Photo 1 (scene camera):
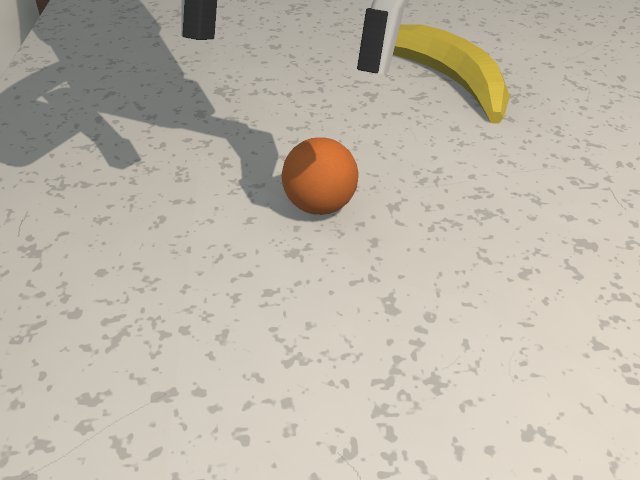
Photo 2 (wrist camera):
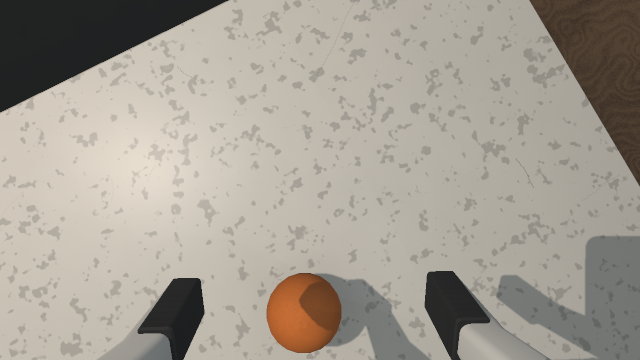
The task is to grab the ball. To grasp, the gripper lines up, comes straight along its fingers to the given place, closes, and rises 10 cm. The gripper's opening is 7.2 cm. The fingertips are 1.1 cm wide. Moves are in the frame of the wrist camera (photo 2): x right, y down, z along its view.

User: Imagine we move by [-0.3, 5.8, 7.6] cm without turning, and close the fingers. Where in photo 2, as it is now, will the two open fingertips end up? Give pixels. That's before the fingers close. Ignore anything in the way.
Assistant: [244, 356] and [376, 352]

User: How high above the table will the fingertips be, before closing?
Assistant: 2.1 cm

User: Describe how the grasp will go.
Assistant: A finger catches its edge, and pushes it aside.
